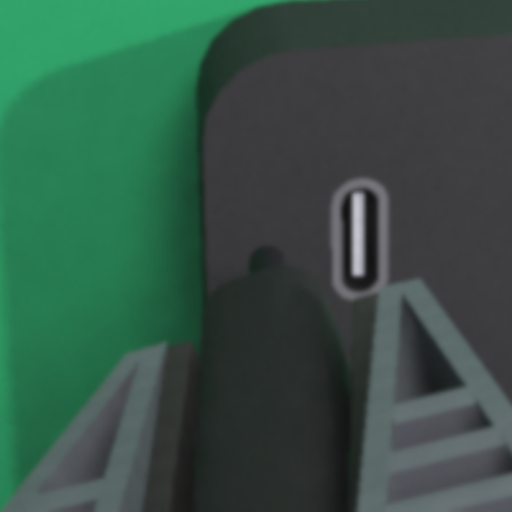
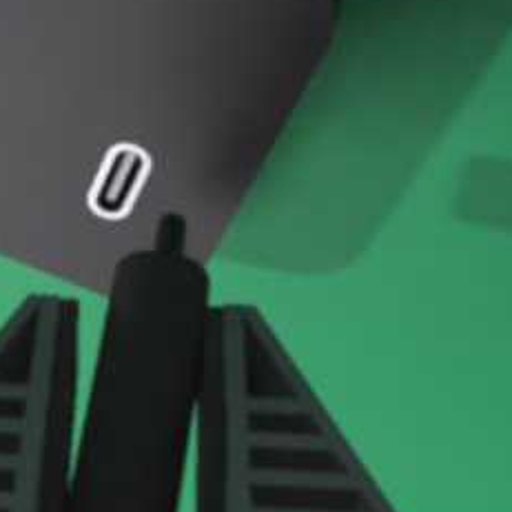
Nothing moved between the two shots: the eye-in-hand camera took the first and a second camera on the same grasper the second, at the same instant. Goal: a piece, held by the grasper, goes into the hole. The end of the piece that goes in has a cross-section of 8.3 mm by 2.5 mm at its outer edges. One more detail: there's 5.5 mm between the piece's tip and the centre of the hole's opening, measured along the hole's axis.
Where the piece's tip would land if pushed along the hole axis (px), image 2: (183, 203)
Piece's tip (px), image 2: (171, 243)
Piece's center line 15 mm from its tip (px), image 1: (283, 423)
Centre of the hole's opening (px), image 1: (360, 240)
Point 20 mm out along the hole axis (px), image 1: (403, 399)
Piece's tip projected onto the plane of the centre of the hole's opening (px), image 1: (272, 254)

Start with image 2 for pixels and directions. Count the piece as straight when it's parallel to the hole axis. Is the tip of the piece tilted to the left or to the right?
The tip is tilted to the left.

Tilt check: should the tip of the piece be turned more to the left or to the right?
right
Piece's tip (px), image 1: (280, 294)
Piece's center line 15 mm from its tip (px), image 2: (149, 368)

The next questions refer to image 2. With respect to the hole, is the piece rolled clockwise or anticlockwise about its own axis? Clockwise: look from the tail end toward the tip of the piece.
Anticlockwise

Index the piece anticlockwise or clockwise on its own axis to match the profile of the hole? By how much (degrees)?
17° clockwise

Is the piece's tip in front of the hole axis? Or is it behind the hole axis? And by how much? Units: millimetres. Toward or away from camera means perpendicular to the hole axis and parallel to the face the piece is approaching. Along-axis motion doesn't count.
0.1 mm behind
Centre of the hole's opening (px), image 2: (119, 181)

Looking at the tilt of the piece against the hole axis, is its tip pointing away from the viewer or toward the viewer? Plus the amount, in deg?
0°
